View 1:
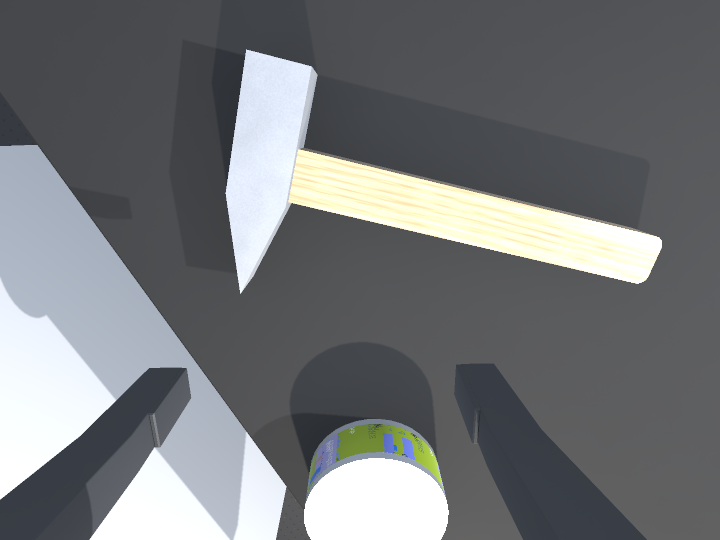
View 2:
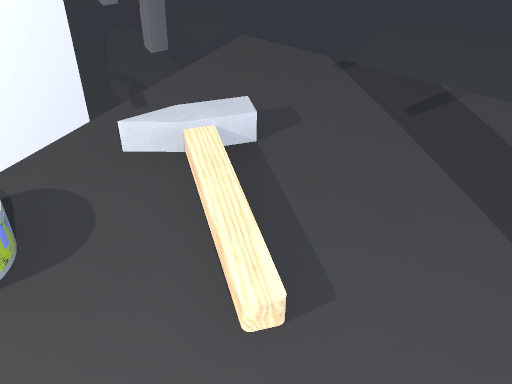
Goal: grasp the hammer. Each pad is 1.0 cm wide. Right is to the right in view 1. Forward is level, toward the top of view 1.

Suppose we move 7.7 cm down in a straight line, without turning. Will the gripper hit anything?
No.
